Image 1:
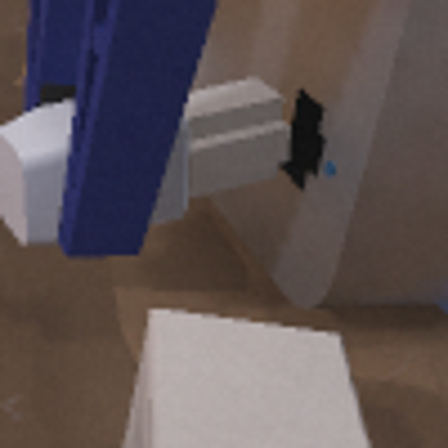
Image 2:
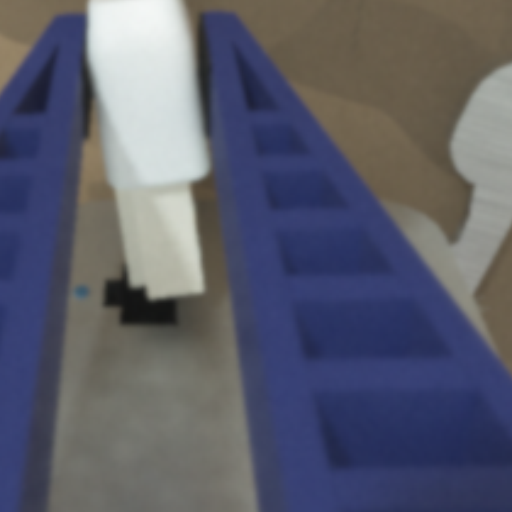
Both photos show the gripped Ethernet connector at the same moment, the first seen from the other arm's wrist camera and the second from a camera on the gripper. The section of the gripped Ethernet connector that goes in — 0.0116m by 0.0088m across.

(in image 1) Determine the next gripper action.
Swing the gripped Ethernet connector's back end 12° toward the top of the picture and 3° away from the viewer, pivoting on its tip. Shift the gripped Ethernet connector 2 mm toward the bottom of the picture and 3 mm toward the viewer. Then guide it straight in.
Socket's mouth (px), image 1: [301, 139]
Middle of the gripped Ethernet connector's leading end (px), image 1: [268, 126]
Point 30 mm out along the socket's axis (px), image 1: [84, 139]
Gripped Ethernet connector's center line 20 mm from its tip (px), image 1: [132, 158]
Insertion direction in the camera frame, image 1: [0.94, -0.02, 0.33]
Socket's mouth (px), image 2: [148, 293]
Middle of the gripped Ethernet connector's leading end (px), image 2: [175, 272]
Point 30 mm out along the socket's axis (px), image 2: [145, 80]
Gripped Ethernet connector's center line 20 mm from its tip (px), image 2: [153, 122]
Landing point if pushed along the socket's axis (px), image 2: [175, 294]
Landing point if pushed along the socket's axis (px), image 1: [290, 126]

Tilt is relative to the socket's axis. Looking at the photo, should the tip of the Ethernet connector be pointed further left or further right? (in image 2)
It should be pointed further left.

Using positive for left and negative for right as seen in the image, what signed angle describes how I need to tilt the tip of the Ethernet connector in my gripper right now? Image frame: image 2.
7°

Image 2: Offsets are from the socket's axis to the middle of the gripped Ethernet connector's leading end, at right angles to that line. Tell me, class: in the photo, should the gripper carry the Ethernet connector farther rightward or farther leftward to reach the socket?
It should carry it farther leftward.

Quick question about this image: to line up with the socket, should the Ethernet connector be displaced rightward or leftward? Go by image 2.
It should be displaced leftward.
